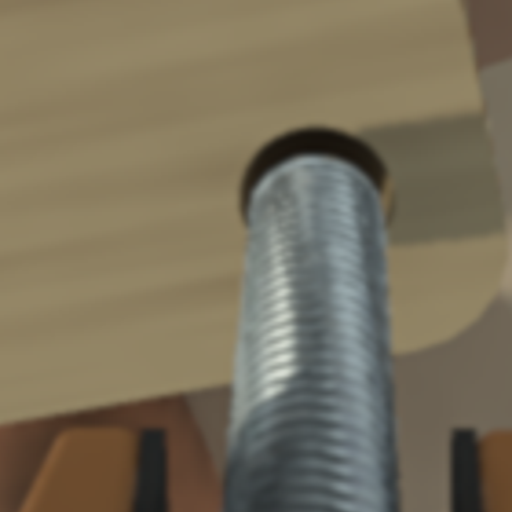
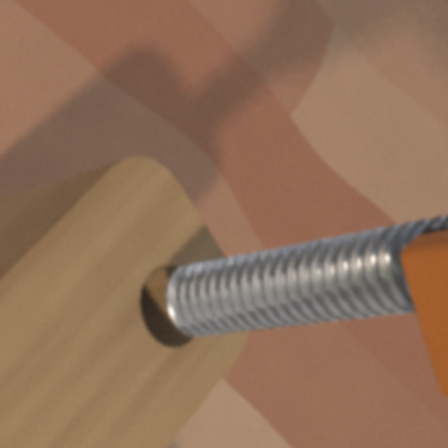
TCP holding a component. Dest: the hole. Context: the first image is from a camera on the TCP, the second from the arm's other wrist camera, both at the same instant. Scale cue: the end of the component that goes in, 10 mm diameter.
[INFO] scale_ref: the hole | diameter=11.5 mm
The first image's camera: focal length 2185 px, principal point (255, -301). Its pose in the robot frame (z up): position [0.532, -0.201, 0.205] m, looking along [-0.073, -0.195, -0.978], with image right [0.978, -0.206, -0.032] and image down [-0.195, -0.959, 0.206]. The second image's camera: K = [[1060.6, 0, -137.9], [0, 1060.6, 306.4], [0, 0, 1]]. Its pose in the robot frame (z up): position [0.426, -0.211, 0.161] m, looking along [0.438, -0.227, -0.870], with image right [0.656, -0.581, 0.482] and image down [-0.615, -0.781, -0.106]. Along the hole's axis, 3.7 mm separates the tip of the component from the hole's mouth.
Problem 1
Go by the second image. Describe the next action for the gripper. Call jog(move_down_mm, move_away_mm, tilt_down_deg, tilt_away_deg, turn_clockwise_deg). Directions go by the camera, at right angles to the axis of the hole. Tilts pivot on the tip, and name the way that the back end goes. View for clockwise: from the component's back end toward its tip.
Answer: jog(0.3, 0.1, 0, 0, 0)
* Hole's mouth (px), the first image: (316, 199)
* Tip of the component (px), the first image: (316, 217)
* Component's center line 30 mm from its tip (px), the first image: (312, 439)
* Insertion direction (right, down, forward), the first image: [0.03, -0.21, 0.98]
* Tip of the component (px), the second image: (191, 301)
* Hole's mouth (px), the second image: (171, 306)
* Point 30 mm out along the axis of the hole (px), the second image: (367, 277)
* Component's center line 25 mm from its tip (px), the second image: (355, 276)
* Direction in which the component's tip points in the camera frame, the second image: [-0.48, 0.11, 0.87]
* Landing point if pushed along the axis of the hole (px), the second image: (170, 304)
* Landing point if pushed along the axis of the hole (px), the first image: (316, 195)
